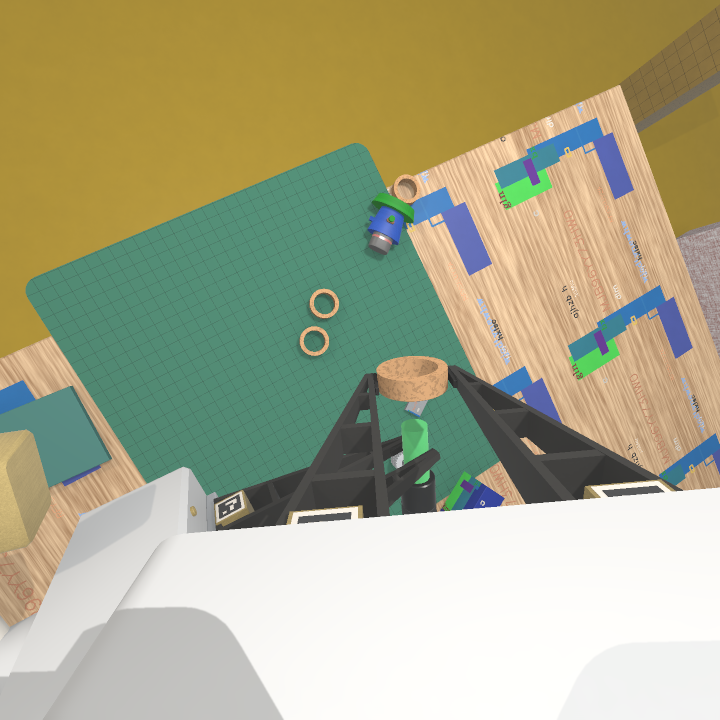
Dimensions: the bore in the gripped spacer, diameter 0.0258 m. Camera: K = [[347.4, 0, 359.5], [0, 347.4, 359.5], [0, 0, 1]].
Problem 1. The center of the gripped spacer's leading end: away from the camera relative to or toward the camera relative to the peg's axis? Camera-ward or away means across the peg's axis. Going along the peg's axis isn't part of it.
Toward

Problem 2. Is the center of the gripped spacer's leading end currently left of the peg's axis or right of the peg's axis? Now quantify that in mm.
0 mm
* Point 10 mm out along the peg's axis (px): (413, 409)
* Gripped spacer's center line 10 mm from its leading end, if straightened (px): (411, 368)
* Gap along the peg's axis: 29 mm
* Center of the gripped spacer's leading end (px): (412, 386)
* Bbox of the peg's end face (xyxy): [401, 418, 427, 432]

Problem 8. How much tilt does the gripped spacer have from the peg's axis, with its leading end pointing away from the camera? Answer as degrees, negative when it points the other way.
0
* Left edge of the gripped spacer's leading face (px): (378, 388)
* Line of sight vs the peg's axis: 60°
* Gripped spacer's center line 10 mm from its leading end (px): (411, 368)

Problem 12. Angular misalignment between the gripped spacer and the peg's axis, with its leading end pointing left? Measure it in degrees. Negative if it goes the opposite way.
0
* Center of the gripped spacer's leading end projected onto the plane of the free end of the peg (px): (415, 436)
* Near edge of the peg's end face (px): (414, 432)
